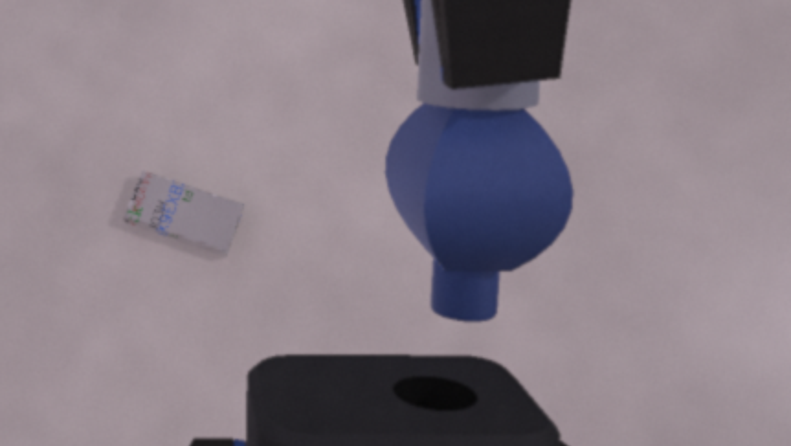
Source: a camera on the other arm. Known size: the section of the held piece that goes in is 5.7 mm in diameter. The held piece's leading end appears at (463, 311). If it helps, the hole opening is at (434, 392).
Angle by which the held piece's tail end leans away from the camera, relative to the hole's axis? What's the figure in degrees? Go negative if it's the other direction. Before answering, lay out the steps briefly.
If it were straight, the held piece would be seen about 71° from end-on
It's seen about 71° from end-on
Its tail end leans 71 - 71 = 0°
=> 0
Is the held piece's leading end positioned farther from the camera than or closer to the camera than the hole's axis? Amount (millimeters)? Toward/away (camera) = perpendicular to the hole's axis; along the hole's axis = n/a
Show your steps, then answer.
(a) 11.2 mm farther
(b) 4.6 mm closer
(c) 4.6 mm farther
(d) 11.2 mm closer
Tip at (463, 311), hole at (434, 392)
Gap along the axis ≈ 3.1 mm
Pushed straight in, it lands at (461, 343)
Its miss has a component of 51.7 px farther from the camera
Scale that way ≈ 4.63 px/mm
Offset = 51.7 / 4.63 = 11.2 mm
=> a
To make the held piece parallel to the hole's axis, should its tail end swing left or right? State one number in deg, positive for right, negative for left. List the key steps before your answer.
Tip at (463, 311)
10 mm back along its center line: (470, 201)
If it were straight, that would be at (470, 201)
The difference has a component of 0.0 px right
At about 12.15 px/mm, that's 0.0 / 12.15 = 0.0 mm
Its tail end leans asin(0.0 / 10) = 0° that way
=> 0
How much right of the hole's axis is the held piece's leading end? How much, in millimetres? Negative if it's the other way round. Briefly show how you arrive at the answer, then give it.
Tip at (463, 311), hole at (434, 392)
Gap along the axis ≈ 3.1 mm
Pushed straight in, it lands at (461, 343)
Its miss has a component of 23.3 px right
Scale that way ≈ 12.48 px/mm
Offset = 23.3 / 12.48 = 1.9 mm
=> +1.9
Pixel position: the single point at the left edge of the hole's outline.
(392, 387)
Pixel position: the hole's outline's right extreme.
(477, 398)
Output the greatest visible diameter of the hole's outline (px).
85 px
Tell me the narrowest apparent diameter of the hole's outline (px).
34 px
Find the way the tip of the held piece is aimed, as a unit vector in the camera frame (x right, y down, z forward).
[0.00, 0.98, 0.20]
